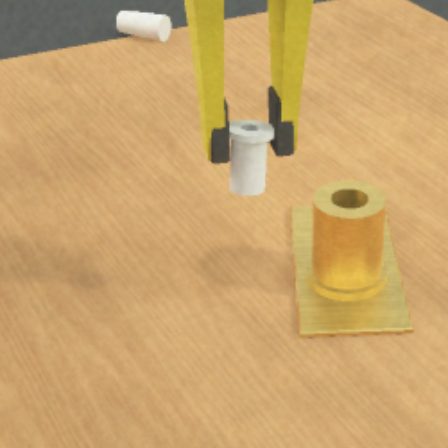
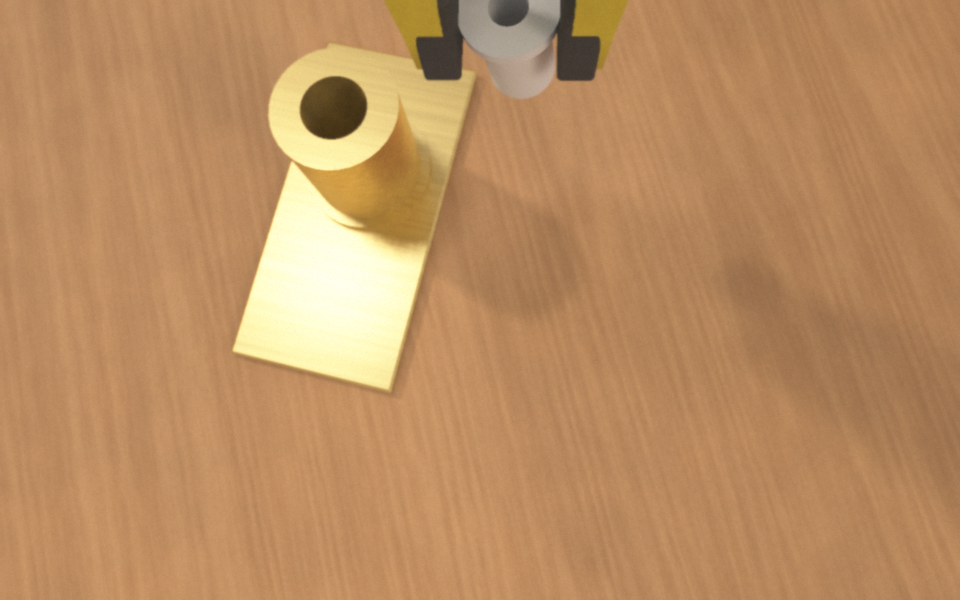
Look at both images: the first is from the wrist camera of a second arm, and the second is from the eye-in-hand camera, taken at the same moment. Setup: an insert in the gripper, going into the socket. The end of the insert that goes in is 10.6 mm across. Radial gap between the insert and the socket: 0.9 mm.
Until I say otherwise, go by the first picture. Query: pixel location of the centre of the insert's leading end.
(247, 188)
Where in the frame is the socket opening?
(349, 198)
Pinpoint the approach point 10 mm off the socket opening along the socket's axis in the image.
(350, 171)
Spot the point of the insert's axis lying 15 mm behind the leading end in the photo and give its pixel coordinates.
(249, 142)
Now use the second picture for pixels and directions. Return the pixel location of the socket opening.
(333, 107)
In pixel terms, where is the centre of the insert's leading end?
(522, 67)
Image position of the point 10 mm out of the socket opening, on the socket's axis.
(317, 79)
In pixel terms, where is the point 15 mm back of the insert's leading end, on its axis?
(512, 22)
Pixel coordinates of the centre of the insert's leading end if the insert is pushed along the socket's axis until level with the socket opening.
(522, 96)
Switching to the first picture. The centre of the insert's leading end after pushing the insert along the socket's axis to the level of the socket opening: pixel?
(247, 216)
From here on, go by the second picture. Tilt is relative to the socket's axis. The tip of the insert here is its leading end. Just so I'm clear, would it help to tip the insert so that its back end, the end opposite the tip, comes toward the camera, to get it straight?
No
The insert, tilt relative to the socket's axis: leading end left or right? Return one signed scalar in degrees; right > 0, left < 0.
7
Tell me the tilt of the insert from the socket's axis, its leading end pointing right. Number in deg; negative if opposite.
7
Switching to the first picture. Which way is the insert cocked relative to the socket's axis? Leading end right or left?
left
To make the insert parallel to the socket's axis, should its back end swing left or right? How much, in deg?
left, 4 degrees
